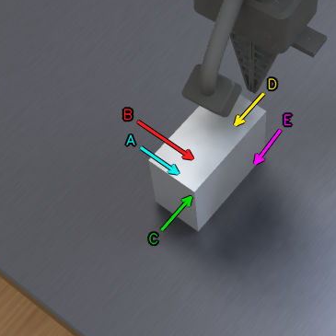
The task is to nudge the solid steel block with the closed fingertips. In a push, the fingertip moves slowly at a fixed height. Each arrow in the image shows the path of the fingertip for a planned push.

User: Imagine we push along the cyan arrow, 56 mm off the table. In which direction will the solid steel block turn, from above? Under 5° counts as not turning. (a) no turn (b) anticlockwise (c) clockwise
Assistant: b

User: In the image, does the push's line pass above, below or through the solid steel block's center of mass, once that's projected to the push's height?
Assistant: Below it

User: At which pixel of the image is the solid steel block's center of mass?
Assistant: [209, 157]
